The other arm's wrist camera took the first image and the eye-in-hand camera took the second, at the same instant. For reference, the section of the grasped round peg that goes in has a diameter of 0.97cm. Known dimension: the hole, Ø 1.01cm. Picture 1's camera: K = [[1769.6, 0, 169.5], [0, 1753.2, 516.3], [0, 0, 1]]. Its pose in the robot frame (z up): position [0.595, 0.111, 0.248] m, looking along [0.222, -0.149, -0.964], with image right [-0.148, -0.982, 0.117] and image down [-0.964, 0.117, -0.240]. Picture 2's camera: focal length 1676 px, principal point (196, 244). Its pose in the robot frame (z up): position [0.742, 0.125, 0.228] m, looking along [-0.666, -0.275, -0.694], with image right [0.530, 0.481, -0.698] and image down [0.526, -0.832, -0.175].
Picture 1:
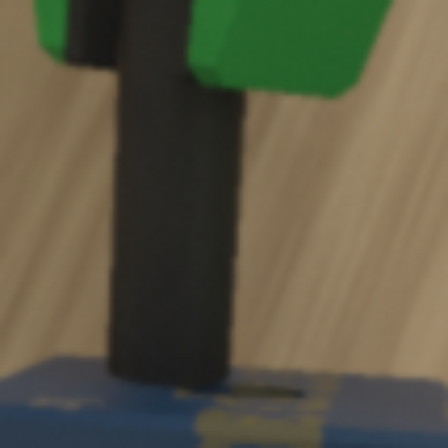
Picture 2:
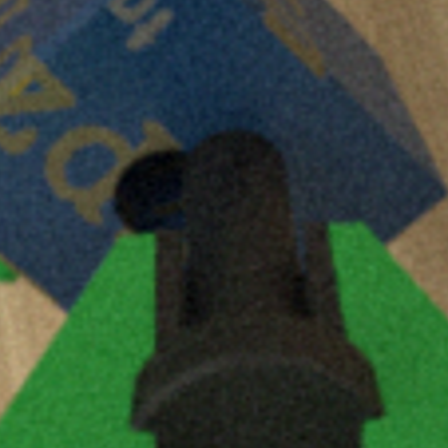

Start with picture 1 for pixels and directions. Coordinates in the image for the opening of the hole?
(242, 390)
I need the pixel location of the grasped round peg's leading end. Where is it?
(168, 371)
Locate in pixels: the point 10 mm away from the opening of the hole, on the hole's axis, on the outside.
(250, 259)
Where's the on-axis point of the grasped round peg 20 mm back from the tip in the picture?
(180, 113)
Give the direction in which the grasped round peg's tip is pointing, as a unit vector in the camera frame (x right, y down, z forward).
[-0.05, 0.95, 0.32]
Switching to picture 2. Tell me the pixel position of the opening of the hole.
(165, 195)
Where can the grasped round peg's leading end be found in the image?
(234, 177)
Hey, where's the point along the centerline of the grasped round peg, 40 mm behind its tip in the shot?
(253, 398)
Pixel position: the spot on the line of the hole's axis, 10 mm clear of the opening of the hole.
(177, 250)
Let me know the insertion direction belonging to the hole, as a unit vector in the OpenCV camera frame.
[-0.12, -0.52, 0.85]
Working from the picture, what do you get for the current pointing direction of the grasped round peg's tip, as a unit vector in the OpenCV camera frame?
[-0.01, -0.44, 0.90]
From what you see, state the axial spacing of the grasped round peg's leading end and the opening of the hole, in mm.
0.8 mm
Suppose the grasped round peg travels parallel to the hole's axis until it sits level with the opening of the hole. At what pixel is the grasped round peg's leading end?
(233, 173)
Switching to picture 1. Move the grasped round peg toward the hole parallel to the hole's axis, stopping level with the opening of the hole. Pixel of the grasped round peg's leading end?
(167, 381)
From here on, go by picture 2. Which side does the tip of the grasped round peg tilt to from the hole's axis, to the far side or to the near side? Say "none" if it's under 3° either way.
far side
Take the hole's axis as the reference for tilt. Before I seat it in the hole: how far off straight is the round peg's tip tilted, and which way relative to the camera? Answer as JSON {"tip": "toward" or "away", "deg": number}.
{"tip": "away", "deg": 6.6}
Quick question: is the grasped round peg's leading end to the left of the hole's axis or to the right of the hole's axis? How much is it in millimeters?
right, 6.7 mm
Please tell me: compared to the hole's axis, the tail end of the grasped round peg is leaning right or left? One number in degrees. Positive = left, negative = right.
4.7
